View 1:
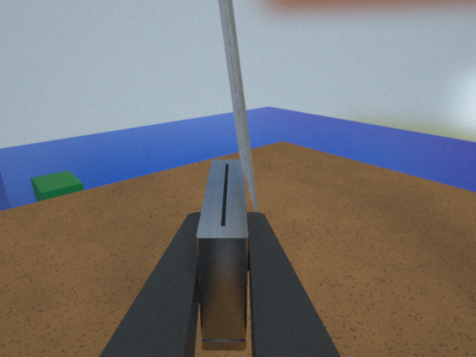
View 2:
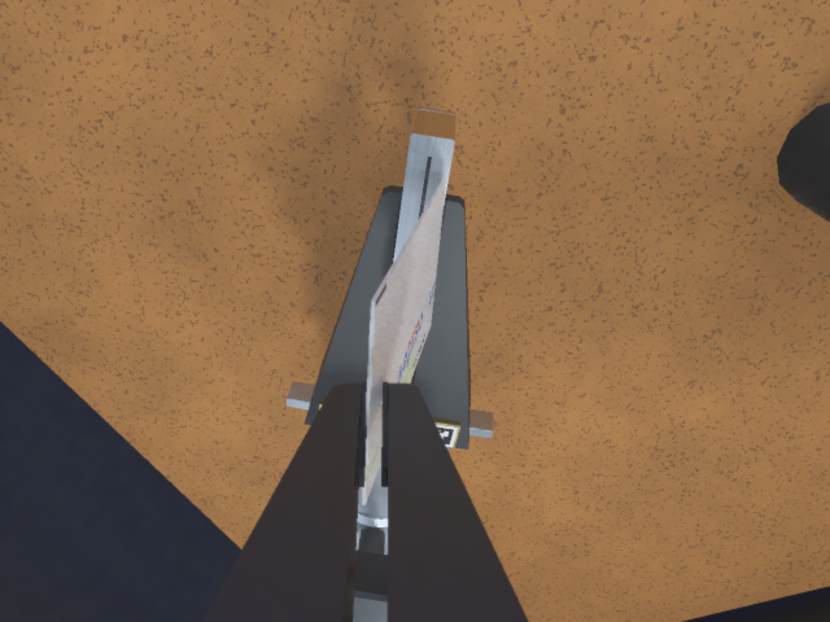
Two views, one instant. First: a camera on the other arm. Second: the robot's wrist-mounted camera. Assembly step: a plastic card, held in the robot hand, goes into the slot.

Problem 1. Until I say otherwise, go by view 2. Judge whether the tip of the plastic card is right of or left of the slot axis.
Right
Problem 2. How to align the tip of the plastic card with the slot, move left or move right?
Left
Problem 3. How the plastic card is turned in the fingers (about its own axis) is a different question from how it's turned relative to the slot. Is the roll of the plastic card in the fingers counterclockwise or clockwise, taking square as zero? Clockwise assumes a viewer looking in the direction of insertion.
Clockwise
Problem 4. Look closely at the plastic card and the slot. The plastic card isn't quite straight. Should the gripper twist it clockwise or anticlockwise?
clockwise
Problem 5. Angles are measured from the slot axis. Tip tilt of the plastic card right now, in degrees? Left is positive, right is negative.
-7.8°
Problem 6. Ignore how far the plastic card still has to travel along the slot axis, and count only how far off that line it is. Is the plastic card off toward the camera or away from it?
away
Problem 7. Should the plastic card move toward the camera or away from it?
toward
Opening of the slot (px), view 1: [225, 188]
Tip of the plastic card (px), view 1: [246, 177]
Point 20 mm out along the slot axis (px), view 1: [224, 133]
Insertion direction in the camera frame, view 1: [0.00, 0.93, 0.37]
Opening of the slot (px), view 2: [417, 235]
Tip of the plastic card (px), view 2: [436, 256]
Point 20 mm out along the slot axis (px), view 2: [413, 260]
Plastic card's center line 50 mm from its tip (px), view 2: [404, 330]
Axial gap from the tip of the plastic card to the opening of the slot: 5.6 mm
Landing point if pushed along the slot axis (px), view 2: [437, 249]
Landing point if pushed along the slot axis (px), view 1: [246, 193]
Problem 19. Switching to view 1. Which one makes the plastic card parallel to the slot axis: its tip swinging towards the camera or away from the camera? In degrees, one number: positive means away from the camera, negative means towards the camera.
0.7
